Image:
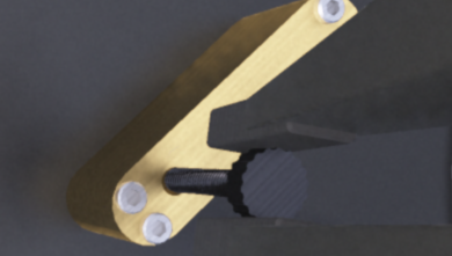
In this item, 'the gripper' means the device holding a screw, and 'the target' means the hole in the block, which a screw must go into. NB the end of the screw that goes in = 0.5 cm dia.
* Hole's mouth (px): [174, 181]
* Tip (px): [175, 179]
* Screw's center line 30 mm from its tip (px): [269, 186]
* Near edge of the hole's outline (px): [161, 180]
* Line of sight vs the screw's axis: 28°
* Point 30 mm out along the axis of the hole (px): [267, 187]
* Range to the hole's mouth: 15.1 cm
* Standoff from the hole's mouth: 0.000 m
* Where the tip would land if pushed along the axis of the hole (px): [175, 179]
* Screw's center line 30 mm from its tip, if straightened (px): [268, 185]
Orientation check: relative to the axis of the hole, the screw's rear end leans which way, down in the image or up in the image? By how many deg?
0°
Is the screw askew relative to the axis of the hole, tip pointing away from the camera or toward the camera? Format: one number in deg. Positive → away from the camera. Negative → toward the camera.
0
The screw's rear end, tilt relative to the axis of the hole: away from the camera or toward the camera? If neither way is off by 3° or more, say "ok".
ok
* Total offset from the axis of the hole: 0.000 m
